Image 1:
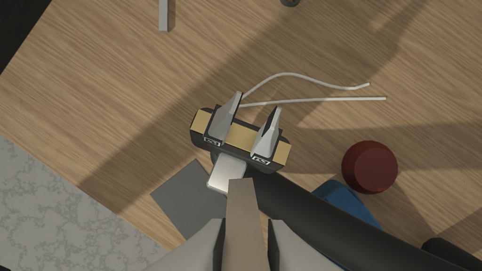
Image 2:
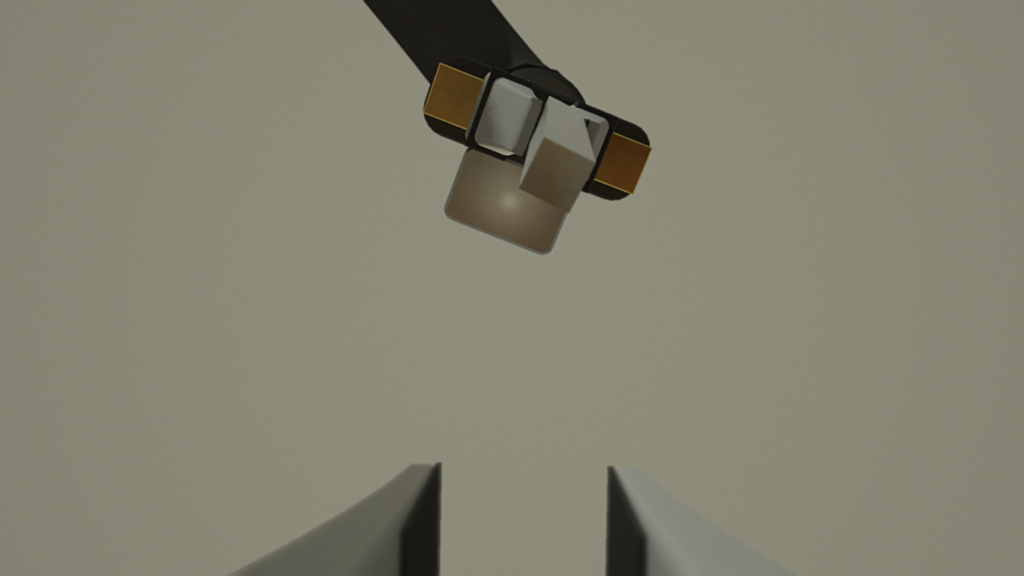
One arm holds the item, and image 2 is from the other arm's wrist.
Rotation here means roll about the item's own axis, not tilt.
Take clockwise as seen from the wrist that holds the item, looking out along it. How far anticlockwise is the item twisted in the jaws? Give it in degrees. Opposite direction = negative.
5
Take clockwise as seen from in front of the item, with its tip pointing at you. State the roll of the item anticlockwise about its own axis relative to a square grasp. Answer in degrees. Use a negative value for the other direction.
-5
